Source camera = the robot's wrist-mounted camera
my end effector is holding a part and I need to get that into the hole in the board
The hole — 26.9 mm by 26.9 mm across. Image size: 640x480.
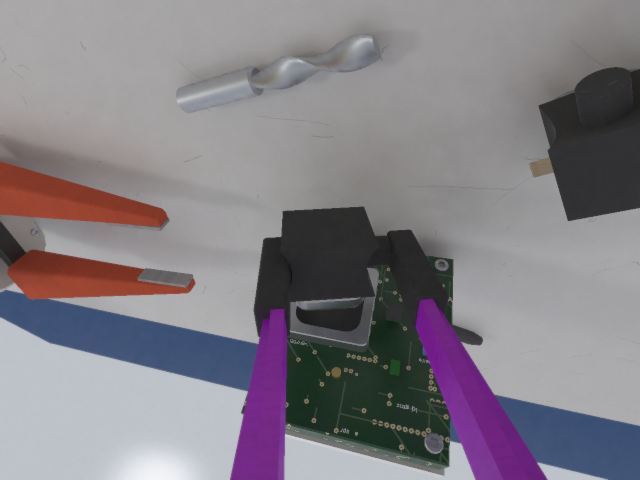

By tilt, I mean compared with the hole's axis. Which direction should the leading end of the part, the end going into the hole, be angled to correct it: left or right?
right
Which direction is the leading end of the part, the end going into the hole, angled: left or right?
left
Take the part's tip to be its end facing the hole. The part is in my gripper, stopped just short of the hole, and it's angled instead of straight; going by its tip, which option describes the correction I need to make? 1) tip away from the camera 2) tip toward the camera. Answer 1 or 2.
1
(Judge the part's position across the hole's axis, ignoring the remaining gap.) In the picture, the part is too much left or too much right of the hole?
Too much left
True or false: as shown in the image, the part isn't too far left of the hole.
False
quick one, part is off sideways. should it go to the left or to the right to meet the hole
to the right
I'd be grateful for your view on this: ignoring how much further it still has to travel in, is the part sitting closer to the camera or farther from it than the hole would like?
closer
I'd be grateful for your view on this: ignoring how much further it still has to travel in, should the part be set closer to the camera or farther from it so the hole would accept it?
farther
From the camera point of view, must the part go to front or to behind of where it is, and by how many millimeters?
To behind, 4 mm
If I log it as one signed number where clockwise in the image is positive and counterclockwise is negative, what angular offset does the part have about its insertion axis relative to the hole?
-18°
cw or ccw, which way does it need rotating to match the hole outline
cw
